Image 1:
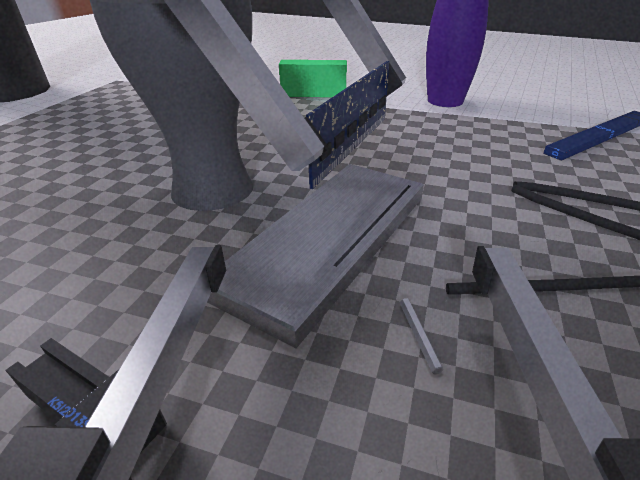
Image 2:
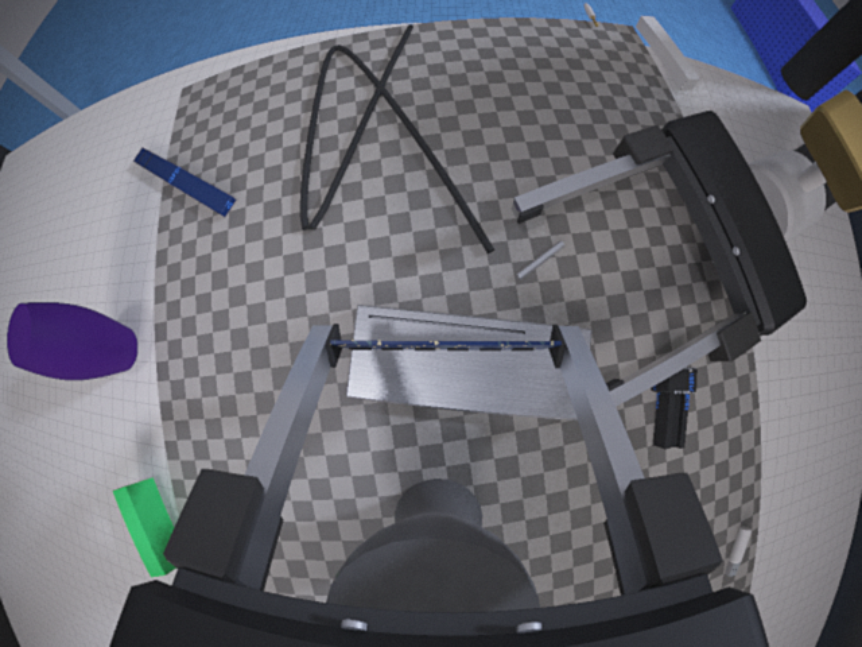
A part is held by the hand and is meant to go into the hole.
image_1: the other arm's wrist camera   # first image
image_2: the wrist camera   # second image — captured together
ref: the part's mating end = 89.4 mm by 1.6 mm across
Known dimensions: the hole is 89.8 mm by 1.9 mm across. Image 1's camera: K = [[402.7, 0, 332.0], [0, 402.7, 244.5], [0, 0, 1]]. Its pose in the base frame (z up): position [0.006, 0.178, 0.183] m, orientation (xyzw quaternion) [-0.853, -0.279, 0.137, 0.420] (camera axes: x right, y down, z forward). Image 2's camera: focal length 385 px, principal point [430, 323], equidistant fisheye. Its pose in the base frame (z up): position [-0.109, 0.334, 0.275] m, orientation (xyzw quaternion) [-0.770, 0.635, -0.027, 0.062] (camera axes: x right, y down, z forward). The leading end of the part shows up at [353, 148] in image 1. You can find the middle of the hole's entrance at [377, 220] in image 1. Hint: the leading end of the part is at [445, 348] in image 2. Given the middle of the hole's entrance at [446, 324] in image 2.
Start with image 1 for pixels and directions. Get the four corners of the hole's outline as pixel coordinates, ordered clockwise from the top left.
[407, 186], [410, 187], [338, 264], [335, 263]

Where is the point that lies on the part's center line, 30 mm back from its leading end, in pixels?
[354, 87]

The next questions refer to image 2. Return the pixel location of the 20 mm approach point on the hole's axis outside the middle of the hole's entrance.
[446, 319]

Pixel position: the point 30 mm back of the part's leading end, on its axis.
[445, 343]

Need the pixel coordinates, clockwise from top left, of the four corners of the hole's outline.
[371, 314], [522, 330], [521, 333], [371, 318]

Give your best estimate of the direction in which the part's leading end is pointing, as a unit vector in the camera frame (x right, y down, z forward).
[0.04, 0.13, 0.99]

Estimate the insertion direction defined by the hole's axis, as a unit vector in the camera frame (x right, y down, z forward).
[0.04, 0.13, 0.99]

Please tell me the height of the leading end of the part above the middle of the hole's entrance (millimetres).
37.9 mm

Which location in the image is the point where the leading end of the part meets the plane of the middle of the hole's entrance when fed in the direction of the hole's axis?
[445, 352]

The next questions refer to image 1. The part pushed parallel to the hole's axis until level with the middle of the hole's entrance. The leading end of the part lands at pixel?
[350, 212]

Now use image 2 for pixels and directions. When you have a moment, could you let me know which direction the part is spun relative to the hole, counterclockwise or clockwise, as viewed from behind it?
Counterclockwise

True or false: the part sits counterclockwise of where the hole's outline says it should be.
True.

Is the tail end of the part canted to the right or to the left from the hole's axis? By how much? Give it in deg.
0 degrees

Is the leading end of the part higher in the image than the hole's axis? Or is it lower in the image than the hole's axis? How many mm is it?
lower, 16.0 mm

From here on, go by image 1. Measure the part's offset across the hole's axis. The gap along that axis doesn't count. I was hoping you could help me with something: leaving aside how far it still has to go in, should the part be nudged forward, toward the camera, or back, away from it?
forward

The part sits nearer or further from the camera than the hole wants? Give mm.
Further, 6.1 mm.
